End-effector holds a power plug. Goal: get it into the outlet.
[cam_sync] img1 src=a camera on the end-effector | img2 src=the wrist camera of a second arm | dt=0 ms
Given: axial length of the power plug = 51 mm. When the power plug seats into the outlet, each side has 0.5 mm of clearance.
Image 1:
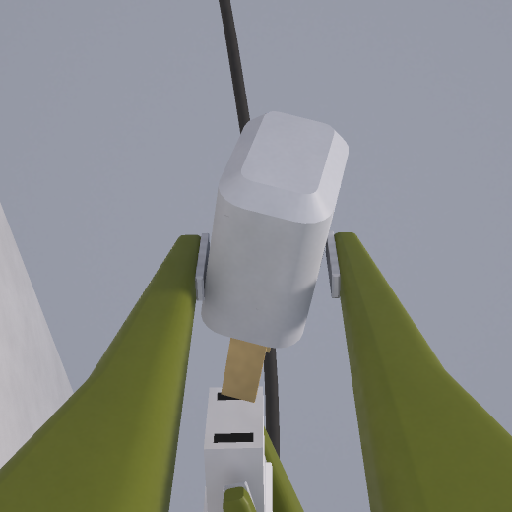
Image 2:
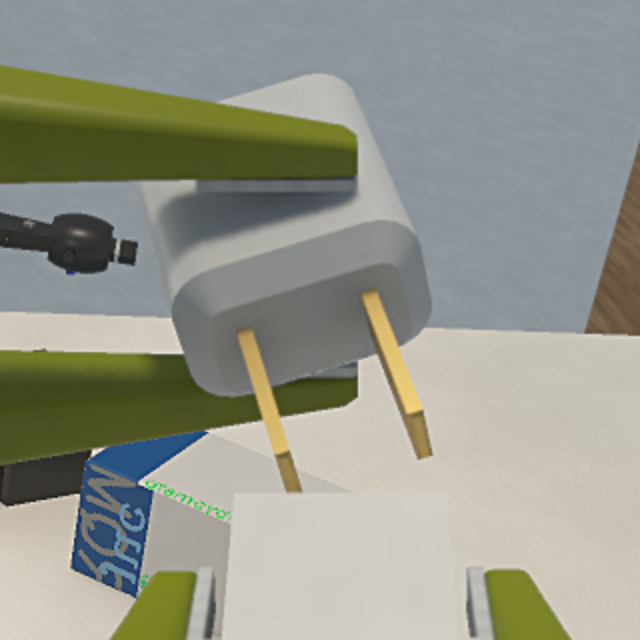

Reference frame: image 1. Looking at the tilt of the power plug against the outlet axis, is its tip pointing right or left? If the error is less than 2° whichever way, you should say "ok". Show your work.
Tip at [246, 371]
50 mm back along its center line: [289, 154]
If it were straight, that would be at [237, 116]
The difference has a component of 47.5 px right
At about 6.38 px/mm, that's 47.5 / 6.38 = 7.4 mm
Its back end leans asin(7.4 / 50) = 9° that way, so its tip points left
Final answer: left
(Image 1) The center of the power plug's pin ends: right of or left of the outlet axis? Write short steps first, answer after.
Tip at [246, 371], outlet at [234, 416]
Gap along the axis ≈ 9.3 mm
Pushed straight in, it lands at [247, 411]
Its miss has a component of 13.3 px right
Scale that way ≈ 5.24 px/mm
Offset = 13.3 / 5.24 = 2.5 mm
Final answer: right
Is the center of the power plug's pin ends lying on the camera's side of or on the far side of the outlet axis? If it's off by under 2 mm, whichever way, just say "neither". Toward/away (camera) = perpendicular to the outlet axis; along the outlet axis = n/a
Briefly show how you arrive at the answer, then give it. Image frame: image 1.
Image 1: tip at [246, 371], outlet at [234, 416]
Image 2: tip at [355, 458], outlet at [341, 541]
Let g be the gap along the axis, d the offset away from image 1's camera, and s the offset to the right in image 1
s ≈ 2.5 mm
In image 1 it looks 8.1 mm out along the axis: 0.79 g + 0.62 d - 0.01 s = 8.1
In image 2 it looks 1.3 mm across the axis (right is positive): 1.0 d + 0.04 s = 1.3
Solving: g = 9.3 mm, d = 1.2 mm
Final answer: neither
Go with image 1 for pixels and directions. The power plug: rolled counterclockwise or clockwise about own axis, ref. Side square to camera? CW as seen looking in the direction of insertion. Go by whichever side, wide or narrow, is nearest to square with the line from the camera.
clockwise
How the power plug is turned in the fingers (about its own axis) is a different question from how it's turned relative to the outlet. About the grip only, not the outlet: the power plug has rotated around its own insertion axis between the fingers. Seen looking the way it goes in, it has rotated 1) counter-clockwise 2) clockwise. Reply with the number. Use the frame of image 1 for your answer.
2
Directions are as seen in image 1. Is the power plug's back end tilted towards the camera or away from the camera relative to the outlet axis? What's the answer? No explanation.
towards
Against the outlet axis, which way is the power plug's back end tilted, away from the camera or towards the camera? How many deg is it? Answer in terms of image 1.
towards, 14°
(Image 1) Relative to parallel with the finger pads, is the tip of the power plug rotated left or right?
left
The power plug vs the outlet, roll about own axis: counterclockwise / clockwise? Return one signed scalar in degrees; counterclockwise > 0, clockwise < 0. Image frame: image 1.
-12
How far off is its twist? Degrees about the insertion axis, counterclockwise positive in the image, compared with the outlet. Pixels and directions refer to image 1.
-12
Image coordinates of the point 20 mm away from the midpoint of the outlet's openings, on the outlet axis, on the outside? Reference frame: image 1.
[230, 327]
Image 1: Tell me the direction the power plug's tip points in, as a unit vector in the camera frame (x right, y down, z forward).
[-0.17, 0.76, 0.63]
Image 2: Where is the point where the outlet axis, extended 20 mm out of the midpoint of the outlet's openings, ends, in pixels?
[341, 415]
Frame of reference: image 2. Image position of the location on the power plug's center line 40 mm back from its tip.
[266, 202]
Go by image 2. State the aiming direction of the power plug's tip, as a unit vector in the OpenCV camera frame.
[0.25, 0.71, -0.66]
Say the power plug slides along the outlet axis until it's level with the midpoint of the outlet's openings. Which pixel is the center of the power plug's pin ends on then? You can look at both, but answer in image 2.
[356, 519]
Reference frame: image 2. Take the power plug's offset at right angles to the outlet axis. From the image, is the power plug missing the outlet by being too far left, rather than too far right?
No
